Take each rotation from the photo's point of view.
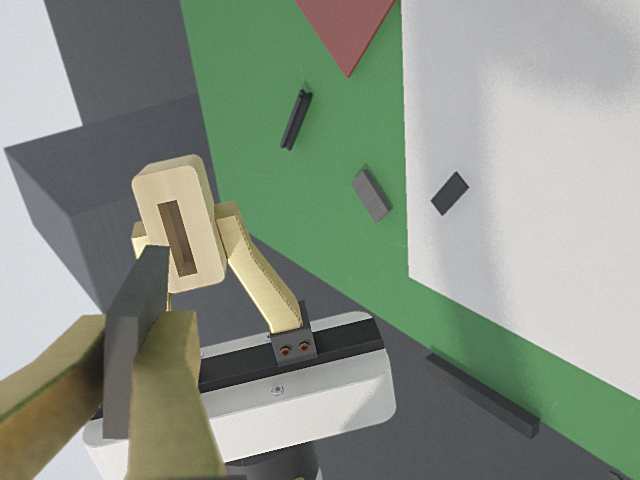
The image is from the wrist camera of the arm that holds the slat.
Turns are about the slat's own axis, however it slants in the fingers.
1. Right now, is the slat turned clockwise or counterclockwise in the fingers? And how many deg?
Clockwise, 9 deg
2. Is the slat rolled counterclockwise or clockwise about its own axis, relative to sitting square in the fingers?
Clockwise
